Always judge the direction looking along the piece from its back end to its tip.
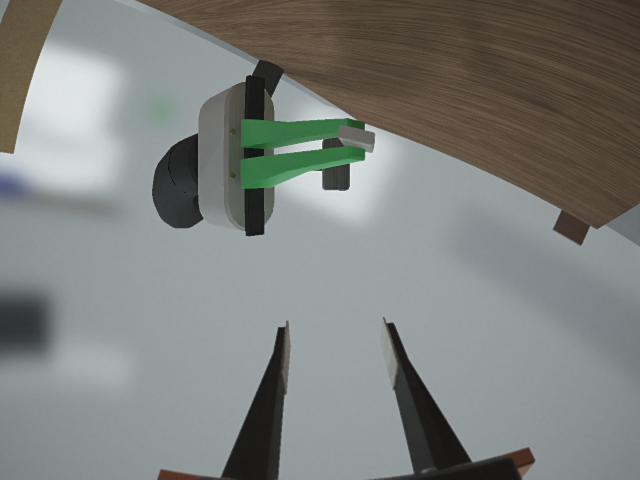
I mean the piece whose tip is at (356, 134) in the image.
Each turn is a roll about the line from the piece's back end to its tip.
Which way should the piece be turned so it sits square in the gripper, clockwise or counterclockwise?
clockwise

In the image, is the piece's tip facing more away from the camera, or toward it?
toward
